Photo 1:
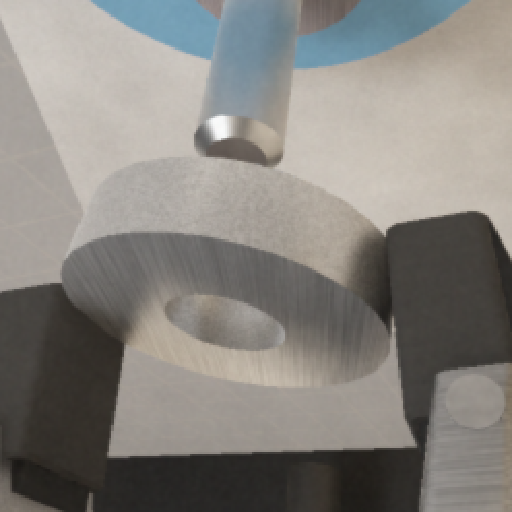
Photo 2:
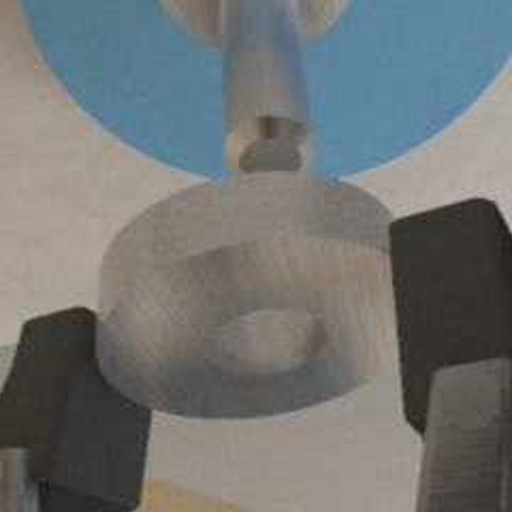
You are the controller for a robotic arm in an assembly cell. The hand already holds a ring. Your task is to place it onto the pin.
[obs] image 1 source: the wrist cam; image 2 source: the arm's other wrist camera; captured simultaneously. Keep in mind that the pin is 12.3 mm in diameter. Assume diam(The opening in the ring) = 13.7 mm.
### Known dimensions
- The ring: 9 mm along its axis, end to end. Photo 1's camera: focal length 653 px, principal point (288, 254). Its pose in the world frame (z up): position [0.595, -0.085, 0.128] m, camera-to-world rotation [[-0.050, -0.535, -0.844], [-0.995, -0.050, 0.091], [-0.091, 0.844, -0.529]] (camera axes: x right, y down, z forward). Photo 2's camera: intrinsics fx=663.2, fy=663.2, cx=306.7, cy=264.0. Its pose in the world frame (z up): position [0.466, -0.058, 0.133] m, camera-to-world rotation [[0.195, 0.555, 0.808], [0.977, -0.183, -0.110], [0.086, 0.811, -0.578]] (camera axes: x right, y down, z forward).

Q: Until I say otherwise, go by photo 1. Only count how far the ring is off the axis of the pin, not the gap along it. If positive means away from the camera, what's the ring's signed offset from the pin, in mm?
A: -2.9 mm
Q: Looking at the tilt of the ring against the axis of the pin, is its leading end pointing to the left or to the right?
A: Right
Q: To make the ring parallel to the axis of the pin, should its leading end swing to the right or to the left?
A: Left
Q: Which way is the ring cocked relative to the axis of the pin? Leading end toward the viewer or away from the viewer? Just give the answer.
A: Toward
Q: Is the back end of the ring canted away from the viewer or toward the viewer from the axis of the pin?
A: Away
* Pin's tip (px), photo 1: (236, 158)
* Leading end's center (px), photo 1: (242, 256)
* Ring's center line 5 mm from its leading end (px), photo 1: (232, 293)
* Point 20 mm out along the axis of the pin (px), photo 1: (214, 288)
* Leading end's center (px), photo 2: (256, 281)
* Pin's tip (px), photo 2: (270, 161)
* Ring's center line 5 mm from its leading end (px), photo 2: (262, 315)
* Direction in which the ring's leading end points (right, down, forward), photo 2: [-0.18, -0.78, 0.60]
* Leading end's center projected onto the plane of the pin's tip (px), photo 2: (251, 178)
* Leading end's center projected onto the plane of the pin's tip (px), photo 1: (259, 148)
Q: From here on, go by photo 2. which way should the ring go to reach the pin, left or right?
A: right
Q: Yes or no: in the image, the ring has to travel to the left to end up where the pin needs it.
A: No
